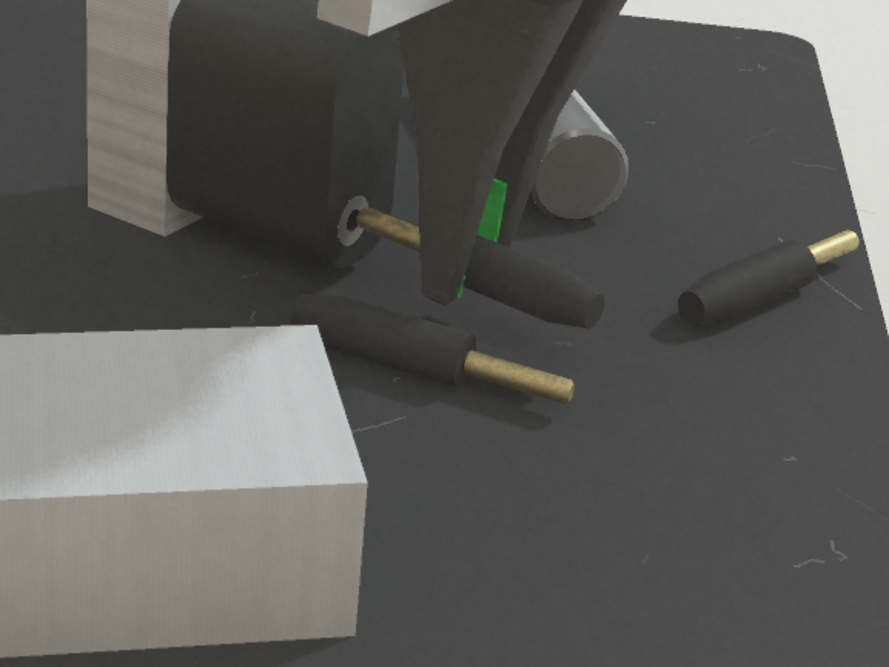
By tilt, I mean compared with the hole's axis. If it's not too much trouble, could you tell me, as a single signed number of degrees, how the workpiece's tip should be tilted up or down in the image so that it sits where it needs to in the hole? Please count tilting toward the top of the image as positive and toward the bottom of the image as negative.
-2.3°
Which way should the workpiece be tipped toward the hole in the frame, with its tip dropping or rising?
dropping
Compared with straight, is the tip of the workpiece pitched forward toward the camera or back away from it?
The tip is pitched back away from the camera.
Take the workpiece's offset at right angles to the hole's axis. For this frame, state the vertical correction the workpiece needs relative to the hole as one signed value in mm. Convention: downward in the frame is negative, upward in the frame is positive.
-1 mm
